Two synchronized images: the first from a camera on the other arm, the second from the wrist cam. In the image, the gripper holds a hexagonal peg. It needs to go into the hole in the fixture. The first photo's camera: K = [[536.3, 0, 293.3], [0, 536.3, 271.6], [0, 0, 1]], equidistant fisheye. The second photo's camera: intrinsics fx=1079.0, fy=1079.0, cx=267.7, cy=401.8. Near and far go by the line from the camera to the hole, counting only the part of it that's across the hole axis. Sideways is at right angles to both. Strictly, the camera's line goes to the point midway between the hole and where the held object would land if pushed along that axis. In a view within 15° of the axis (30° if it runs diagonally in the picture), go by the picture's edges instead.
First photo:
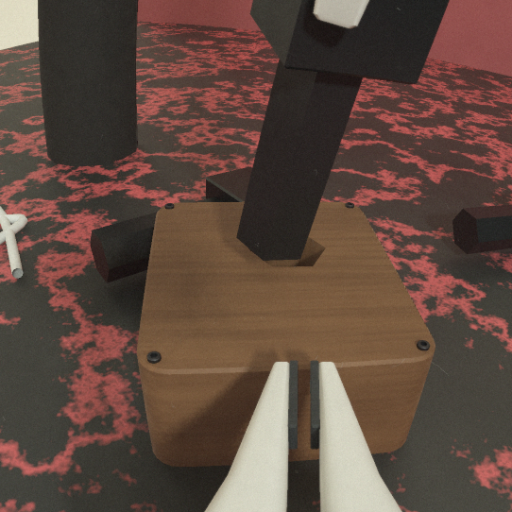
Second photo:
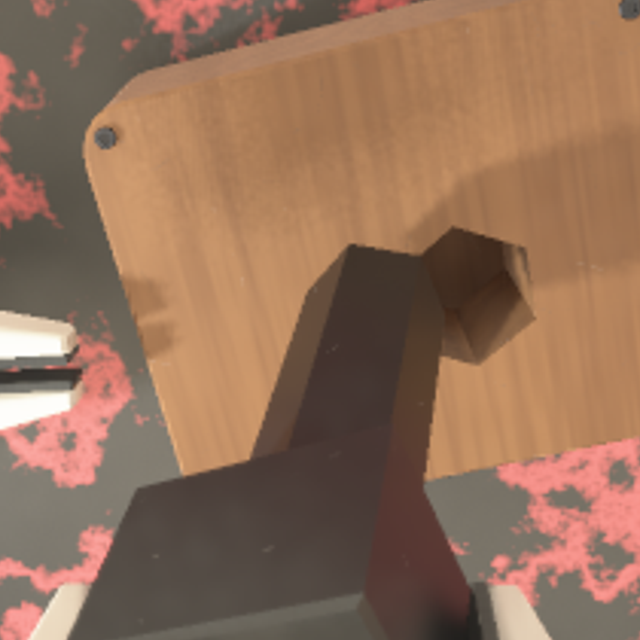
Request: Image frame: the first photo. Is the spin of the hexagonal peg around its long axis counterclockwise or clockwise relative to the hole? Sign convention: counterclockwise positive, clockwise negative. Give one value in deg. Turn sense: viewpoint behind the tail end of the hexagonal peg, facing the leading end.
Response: 10
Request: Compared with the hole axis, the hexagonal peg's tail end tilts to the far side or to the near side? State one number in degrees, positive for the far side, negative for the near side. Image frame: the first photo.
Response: -11
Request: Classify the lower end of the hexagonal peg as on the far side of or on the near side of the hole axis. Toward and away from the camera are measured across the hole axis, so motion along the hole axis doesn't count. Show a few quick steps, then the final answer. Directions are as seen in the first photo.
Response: The first photo: leading end at [273, 236], hole at [287, 248]
The second photo: leading end at [376, 303], hole at [465, 298]
Let g be the gap along the axis, d the offset away from the first photo's camera, and s the offset to the right in the first photo
s ≈ -5.4 mm
In the first photo it looks 3.5 mm out along the axis: 0.87 g + 0.5 d + 0.01 s = 3.5
In the second photo it looks -15.0 mm across the axis (right is positive): 0.92 d - 0.39 s = -15.0
Solving: g = 14.8 mm, d = -18.6 mm
Final answer: near side
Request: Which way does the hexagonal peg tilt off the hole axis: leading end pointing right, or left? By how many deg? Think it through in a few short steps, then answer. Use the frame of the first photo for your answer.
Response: Leading end at [273, 236]
50 mm back along its center line: [311, 105]
If it were straight, that would be at [282, 89]
The difference has a component of 29.7 px right
At about 3.48 px/mm, that's 29.7 / 3.48 = 8.5 mm
Its tail end leans asin(8.5 / 50) = 10° that way, so its leading end points left
Final answer: 10 deg left
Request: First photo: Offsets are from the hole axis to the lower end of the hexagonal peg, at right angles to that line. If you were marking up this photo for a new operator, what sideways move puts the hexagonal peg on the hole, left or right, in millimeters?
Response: Right, 5.4 mm
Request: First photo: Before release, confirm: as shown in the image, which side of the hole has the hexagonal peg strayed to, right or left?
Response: Left
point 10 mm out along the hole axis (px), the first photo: [289, 225]
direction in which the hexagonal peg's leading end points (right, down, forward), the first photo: [-0.24, 0.70, 0.68]
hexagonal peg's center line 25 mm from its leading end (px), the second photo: [358, 378]
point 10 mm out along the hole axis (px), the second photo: [473, 315]
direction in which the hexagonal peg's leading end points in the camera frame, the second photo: [0.20, -0.57, 0.80]
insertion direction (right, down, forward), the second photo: [0.02, -0.41, 0.91]
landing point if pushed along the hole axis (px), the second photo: [370, 278]
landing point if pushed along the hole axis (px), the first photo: [270, 274]
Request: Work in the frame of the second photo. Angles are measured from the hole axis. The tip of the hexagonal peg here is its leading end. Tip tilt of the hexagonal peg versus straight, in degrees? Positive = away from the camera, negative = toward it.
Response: -6°
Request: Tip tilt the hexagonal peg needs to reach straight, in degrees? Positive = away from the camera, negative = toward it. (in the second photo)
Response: +6°
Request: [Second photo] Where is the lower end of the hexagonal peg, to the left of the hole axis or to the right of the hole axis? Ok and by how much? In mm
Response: 16.1 mm left
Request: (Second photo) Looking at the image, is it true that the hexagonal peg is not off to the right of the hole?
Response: Yes
